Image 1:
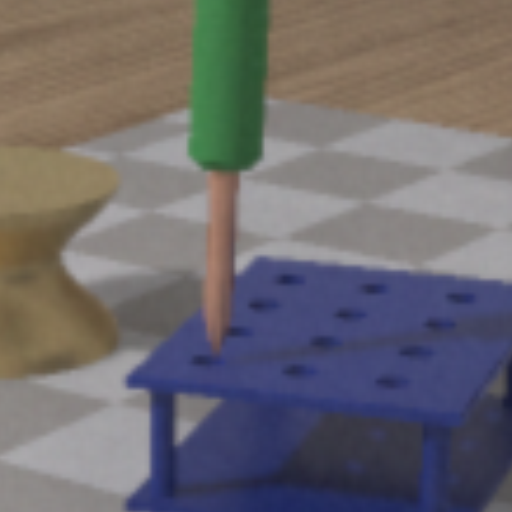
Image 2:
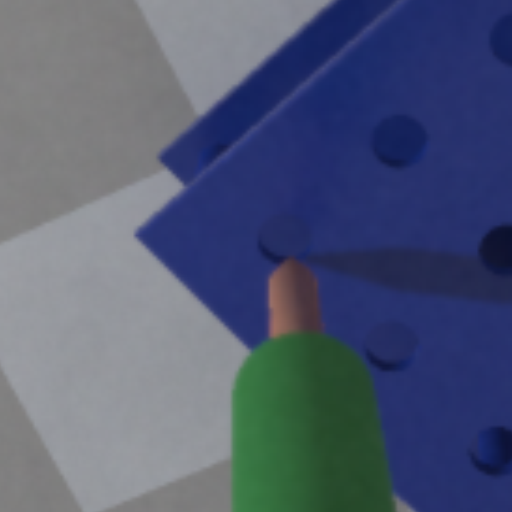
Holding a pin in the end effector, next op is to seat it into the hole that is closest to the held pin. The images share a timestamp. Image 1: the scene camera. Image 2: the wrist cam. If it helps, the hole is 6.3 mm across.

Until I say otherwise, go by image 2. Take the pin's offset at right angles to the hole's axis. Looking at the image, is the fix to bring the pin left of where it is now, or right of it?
The fix is to bring it left.
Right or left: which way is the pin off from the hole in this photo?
It's off to the right.
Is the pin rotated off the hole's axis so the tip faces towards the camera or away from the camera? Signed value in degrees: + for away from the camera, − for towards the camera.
+5
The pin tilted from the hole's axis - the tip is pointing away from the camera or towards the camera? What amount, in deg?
Away, 5°
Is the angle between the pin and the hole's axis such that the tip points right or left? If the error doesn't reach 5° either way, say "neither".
neither
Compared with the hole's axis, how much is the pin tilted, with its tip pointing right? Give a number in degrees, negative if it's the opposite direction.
-4
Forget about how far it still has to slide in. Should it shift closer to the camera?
Yes
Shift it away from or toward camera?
Toward
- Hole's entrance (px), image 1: (207, 360)
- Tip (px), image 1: (216, 357)
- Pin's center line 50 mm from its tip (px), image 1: (228, 82)
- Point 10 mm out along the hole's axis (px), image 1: (208, 308)
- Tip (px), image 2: (290, 260)
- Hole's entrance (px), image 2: (284, 240)
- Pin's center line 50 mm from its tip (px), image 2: (309, 463)
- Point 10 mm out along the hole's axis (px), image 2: (280, 278)
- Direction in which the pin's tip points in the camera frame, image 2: [0.01, -0.14, 0.99]
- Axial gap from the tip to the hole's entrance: 1.1 mm
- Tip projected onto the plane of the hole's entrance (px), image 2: (291, 256)
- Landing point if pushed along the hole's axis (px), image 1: (216, 363)
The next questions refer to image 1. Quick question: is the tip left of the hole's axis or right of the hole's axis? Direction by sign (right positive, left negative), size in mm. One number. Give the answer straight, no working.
+1.5
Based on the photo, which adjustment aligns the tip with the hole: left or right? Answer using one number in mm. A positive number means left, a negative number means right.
+1.5
